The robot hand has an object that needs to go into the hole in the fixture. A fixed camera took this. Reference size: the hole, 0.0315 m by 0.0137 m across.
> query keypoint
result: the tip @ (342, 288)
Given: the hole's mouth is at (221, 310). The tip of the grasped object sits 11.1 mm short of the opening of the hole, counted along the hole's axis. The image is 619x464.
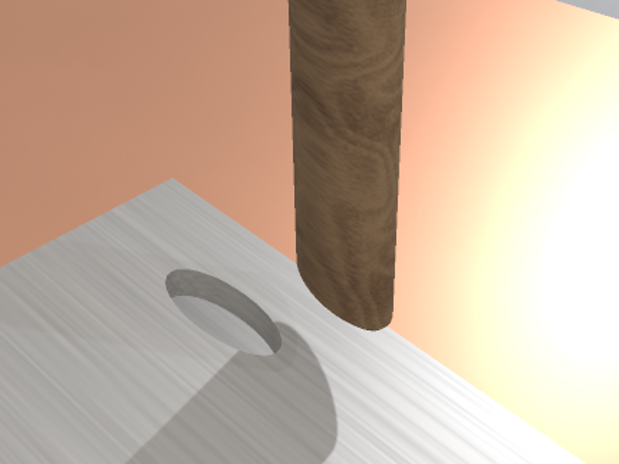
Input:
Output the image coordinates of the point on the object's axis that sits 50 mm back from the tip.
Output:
(343, 37)
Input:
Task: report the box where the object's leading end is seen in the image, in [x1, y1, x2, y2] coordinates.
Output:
[302, 249, 386, 331]
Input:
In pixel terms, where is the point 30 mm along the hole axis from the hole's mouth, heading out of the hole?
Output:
(226, 191)
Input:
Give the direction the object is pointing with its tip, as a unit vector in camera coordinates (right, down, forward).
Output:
[0.11, 0.77, 0.63]
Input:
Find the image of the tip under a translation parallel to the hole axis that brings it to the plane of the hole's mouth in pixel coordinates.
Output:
(336, 329)
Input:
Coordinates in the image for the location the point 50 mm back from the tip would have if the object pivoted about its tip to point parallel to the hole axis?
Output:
(379, 51)
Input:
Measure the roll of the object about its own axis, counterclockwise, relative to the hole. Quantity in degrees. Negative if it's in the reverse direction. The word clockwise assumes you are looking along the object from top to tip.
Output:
-21
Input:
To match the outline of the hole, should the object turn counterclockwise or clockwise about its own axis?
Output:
counterclockwise
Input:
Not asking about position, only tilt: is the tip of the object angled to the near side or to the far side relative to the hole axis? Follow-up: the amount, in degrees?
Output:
near side, 5 deg
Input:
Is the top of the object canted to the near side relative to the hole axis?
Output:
no
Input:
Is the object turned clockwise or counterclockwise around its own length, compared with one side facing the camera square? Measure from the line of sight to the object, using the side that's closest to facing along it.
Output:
counterclockwise
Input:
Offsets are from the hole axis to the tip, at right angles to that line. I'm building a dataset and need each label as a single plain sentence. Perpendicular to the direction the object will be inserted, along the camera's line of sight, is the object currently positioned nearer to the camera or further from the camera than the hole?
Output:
It is positioned nearer to the camera.
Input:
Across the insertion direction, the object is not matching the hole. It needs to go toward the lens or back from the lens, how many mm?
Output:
Back from the lens, 2.4 mm.
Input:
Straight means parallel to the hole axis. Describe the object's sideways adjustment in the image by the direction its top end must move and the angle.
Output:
Right, 6°
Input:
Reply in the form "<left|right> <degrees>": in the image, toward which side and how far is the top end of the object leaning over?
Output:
left 6
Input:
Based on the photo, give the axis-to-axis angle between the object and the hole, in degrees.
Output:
8 deg
